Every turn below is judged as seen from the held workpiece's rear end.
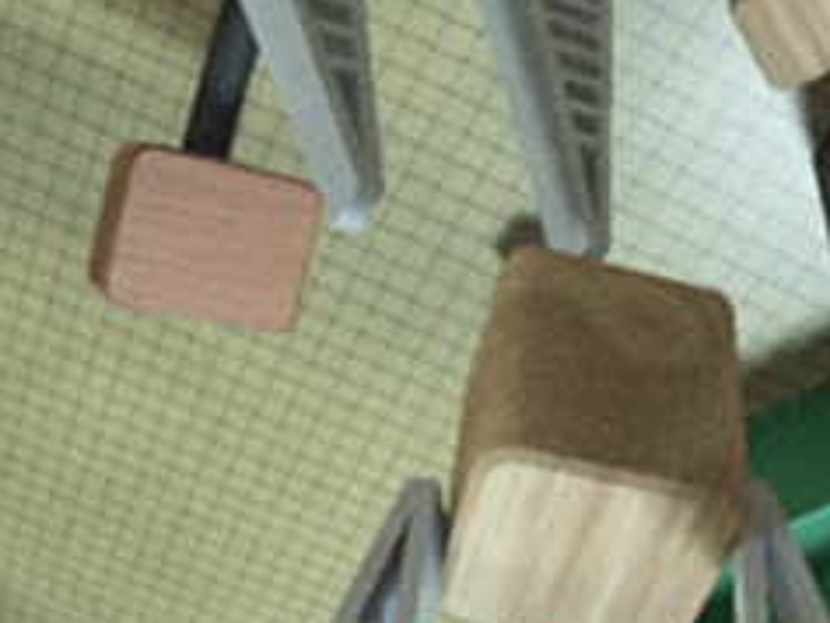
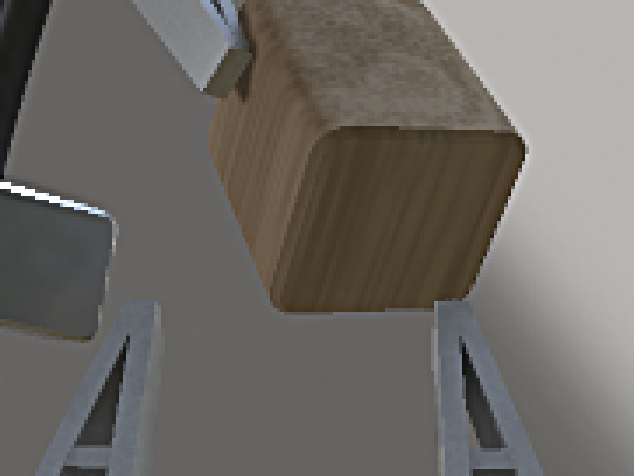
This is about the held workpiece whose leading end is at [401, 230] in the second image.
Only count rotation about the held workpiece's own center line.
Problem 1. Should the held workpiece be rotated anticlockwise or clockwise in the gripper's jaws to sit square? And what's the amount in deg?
anticlockwise, 17.6°
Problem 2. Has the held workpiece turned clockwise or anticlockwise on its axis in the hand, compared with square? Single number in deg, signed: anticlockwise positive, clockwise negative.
-17.6
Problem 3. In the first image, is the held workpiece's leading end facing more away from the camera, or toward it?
away
